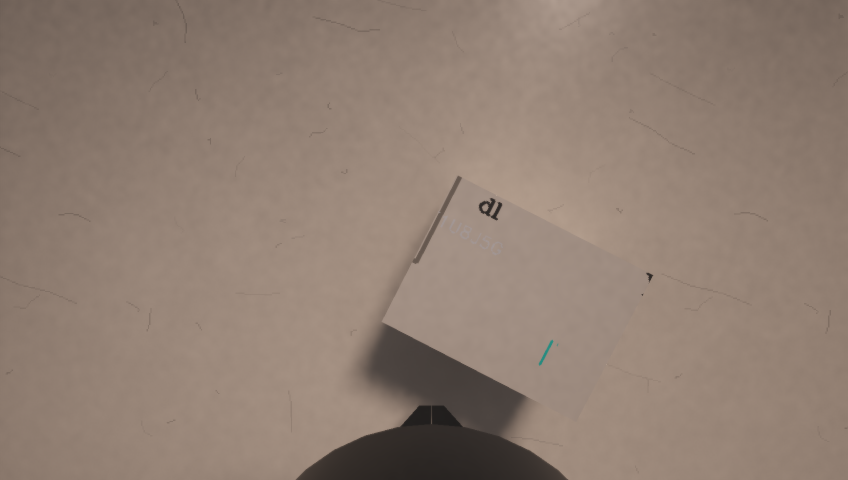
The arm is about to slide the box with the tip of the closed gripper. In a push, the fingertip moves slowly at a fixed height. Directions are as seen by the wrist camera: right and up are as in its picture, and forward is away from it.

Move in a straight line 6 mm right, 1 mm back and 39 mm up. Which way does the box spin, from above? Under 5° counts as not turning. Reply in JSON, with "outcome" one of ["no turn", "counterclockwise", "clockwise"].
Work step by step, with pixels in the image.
The push goes from (431, 414) to (446, 309).
In the image, it goes mostly up.
The center of mass is at (504, 289). Projected to the push's height, it's at (499, 285).
The push's line passes left of the center of mass.
Pushing up, left of the center of mass, turns it clockwise.
Answer: {"outcome": "clockwise"}
